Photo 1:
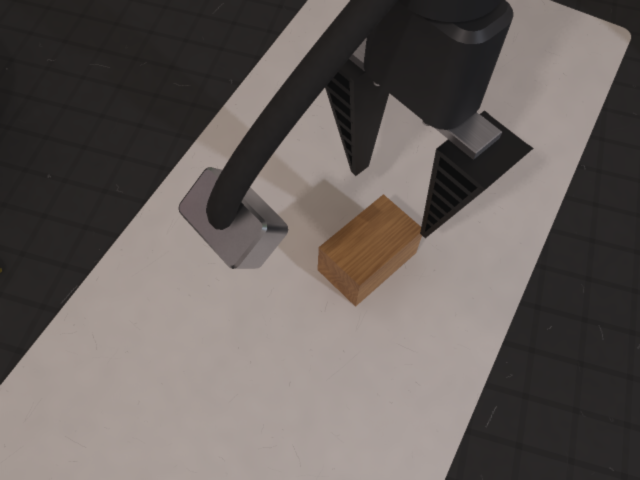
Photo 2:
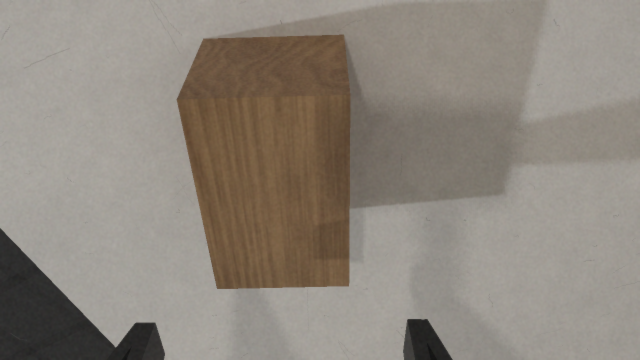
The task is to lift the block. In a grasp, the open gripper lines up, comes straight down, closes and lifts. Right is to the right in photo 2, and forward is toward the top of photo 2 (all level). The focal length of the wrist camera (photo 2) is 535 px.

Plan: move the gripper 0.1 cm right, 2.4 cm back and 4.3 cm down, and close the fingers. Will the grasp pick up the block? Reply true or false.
false

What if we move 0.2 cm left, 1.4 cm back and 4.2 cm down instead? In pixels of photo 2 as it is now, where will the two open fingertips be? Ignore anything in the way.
(192, 253) and (376, 251)

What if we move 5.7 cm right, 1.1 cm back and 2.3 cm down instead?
(386, 294) and (590, 292)

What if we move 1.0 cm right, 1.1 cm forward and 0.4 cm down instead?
(200, 296) and (452, 293)
